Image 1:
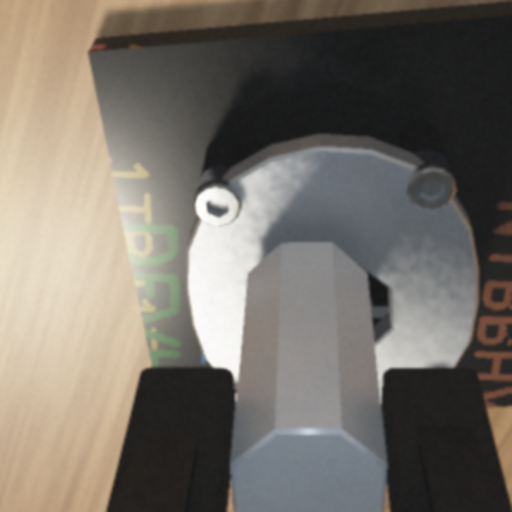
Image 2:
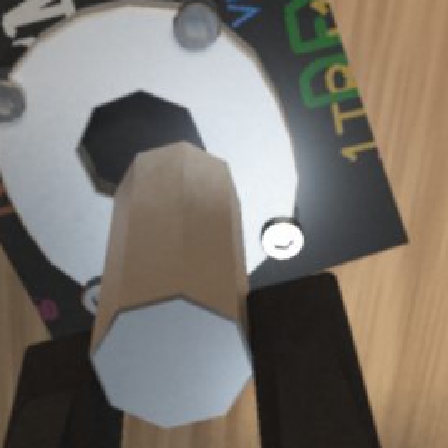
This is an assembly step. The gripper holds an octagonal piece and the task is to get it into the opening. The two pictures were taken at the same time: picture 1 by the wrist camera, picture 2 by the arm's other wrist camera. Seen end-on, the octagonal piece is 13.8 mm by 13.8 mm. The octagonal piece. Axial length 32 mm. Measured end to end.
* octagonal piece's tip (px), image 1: (307, 291)
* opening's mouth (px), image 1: (332, 313)
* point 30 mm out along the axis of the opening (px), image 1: (340, 491)
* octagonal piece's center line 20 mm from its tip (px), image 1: (308, 402)
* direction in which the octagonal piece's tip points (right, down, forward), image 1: [0.02, -0.51, 0.86]
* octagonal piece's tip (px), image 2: (178, 196)
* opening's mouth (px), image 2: (140, 151)
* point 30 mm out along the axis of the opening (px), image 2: (124, 290)
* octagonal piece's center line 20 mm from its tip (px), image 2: (175, 290)
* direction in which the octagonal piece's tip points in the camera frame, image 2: [0.04, -0.45, 0.89]
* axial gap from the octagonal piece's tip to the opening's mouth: 3.3 mm
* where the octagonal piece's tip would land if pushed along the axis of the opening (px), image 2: (178, 183)
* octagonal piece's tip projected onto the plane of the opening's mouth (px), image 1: (307, 276)

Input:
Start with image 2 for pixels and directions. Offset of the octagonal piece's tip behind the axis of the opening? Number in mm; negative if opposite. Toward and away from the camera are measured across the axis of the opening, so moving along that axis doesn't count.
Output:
3.9

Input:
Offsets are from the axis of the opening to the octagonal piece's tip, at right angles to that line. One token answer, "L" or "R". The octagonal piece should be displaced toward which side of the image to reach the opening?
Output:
L

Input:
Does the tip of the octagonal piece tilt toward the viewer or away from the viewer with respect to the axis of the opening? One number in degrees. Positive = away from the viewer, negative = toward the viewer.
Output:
0.0
